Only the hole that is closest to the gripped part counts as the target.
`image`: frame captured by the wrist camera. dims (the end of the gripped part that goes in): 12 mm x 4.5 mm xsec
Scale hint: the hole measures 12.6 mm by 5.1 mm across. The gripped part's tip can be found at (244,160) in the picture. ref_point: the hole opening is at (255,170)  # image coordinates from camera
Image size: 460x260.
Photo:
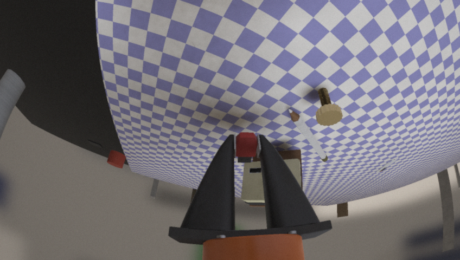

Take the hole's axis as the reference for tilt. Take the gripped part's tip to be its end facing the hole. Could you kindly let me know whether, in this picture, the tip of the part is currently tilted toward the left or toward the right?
The tip is tilted toward the left.

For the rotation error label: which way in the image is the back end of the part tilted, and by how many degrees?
Right, 23°

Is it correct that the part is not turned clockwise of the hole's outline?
Yes

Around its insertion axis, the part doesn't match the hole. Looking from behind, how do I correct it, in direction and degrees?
Clockwise by 9°

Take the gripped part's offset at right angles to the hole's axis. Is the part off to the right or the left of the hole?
It's off to the left.

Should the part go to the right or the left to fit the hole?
It should go to the right.

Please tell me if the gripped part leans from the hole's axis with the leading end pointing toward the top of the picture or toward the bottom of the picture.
Down

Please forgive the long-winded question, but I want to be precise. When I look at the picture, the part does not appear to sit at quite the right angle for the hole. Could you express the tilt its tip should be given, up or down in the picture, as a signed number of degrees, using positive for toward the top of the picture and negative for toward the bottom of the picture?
+12°

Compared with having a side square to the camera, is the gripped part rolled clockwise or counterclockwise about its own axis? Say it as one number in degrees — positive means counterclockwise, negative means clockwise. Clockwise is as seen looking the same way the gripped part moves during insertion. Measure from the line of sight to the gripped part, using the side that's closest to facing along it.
+8

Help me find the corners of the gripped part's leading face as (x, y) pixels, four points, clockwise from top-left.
(237,158), (250,158), (250,162), (237,162)

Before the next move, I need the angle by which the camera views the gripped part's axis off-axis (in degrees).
35°

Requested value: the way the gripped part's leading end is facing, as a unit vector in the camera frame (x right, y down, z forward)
[-0.01, 0.70, 0.71]

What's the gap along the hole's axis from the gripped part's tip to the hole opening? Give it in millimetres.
Hard to tell at this size: about 25 to 44 mm. A closer look would settle it.

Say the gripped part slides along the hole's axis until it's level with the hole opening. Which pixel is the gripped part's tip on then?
(253,170)

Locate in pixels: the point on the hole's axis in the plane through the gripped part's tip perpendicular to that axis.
(246,160)
